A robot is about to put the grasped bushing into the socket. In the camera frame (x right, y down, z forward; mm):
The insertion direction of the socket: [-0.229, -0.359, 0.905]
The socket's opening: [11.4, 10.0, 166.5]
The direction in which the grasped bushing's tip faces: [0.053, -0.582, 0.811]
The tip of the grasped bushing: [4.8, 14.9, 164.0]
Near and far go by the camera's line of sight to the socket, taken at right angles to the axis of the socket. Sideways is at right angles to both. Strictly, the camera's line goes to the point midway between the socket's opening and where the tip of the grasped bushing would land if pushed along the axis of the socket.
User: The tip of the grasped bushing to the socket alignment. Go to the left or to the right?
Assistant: right
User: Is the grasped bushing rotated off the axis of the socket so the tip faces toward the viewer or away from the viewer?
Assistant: toward
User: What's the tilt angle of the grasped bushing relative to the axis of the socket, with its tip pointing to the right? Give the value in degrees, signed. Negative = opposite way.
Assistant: 21.0
